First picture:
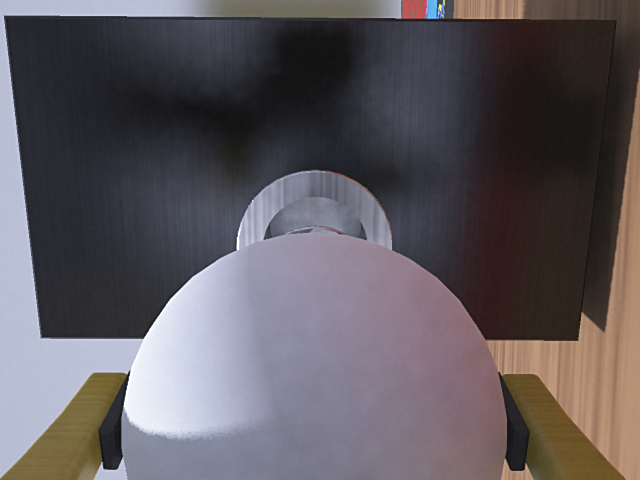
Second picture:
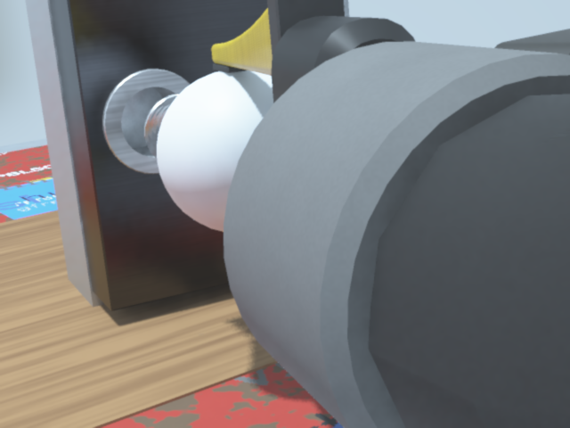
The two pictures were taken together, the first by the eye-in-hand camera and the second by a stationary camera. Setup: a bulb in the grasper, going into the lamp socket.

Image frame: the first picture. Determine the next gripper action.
It's lined up and straight, so push it straight in.
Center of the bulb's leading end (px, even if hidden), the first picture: (315, 280)
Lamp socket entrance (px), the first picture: (315, 248)
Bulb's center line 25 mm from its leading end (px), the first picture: (315, 325)
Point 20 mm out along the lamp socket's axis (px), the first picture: (315, 273)
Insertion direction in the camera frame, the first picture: [-0.01, -0.26, 0.97]
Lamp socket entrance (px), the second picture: (155, 122)
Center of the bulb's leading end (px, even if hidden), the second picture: (177, 130)
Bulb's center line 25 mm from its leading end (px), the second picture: (202, 138)
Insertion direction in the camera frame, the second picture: [-0.43, -0.19, 0.88]
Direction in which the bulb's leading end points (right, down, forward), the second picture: [-0.43, -0.20, 0.88]
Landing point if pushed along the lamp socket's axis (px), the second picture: (155, 122)
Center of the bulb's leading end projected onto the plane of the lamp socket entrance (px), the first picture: (315, 248)
